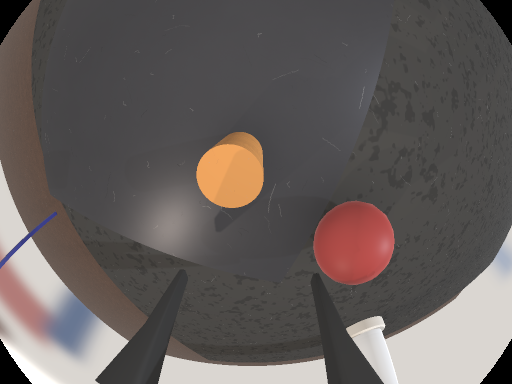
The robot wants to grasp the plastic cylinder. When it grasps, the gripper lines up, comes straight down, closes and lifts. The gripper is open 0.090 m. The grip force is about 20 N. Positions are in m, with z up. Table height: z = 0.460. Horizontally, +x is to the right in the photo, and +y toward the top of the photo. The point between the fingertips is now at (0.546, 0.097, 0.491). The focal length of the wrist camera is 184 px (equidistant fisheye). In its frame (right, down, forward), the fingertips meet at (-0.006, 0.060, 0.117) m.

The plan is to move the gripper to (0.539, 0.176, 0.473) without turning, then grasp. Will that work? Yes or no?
Yes

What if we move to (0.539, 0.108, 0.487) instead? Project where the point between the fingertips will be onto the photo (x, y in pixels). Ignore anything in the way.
(236, 265)

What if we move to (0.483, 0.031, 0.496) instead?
(185, 315)

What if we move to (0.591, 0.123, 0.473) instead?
(312, 234)

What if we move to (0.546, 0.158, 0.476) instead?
(247, 189)

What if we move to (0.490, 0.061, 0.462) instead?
(194, 273)

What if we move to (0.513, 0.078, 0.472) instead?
(210, 272)
